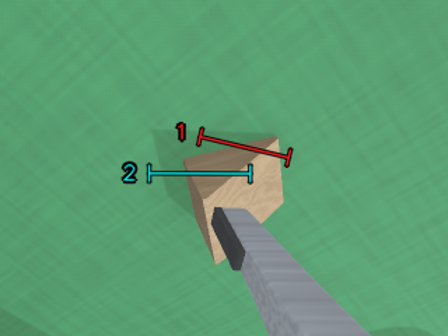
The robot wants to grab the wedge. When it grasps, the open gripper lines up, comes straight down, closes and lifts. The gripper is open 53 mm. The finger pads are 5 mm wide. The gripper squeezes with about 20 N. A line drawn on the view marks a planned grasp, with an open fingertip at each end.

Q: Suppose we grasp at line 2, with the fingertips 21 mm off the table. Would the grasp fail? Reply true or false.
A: true
